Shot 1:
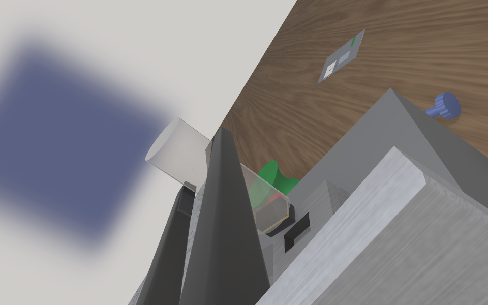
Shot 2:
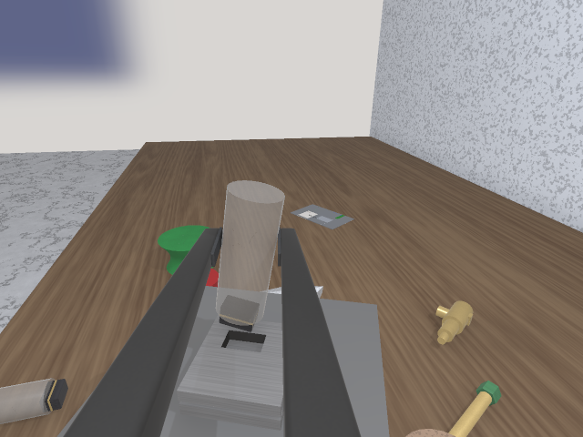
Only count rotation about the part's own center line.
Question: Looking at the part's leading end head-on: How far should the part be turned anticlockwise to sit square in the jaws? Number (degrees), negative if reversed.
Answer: -14
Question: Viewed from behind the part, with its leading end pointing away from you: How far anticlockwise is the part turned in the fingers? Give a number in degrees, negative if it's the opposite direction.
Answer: -14
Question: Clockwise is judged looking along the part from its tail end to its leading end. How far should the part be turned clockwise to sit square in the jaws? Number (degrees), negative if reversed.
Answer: -14
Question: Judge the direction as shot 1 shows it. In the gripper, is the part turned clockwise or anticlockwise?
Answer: Clockwise
